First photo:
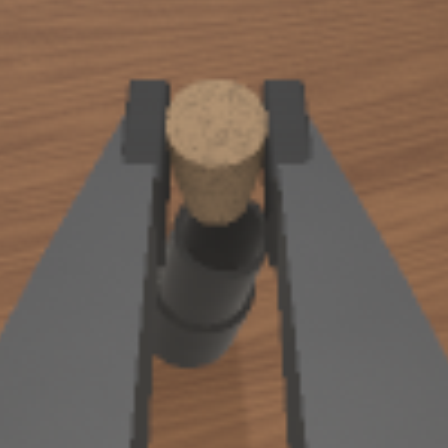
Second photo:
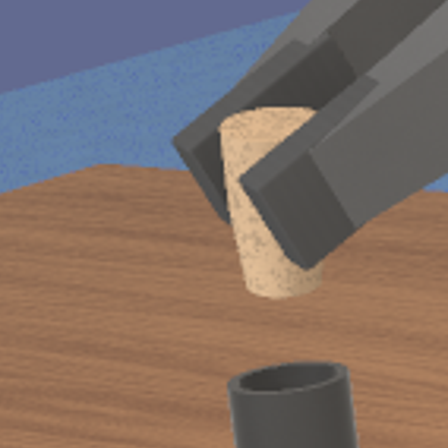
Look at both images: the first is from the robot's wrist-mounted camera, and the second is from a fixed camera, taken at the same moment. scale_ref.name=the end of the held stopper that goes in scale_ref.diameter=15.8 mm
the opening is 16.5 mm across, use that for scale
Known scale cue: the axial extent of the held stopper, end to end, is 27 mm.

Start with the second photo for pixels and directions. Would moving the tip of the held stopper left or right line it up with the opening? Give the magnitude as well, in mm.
1 mm left

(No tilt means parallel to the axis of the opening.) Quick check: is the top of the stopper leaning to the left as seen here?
No.

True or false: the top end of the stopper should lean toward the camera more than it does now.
False

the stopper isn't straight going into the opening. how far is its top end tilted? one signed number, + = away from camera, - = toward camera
-8°

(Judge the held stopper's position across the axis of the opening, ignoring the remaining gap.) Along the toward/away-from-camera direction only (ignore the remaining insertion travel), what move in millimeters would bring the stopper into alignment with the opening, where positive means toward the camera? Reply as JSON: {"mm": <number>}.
{"mm": -4}

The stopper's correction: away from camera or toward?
Away from the camera.
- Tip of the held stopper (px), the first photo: (216, 195)
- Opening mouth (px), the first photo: (222, 233)
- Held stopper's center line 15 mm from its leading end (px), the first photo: (216, 157)
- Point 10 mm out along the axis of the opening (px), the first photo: (231, 212)
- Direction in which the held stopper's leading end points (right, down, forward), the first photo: [-0.02, 0.54, 0.84]
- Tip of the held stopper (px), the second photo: (284, 283)
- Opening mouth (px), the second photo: (287, 377)
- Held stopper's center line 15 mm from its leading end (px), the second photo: (277, 195)
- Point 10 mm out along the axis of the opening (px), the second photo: (280, 317)
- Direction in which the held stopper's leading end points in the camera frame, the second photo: [0.07, 0.93, 0.35]
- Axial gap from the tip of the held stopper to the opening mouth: 16 mm
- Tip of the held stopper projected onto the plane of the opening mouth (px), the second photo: (296, 381)
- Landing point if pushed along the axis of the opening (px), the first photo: (204, 230)

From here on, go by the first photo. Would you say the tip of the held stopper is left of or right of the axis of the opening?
Left

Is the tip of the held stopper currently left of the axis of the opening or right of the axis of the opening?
Left
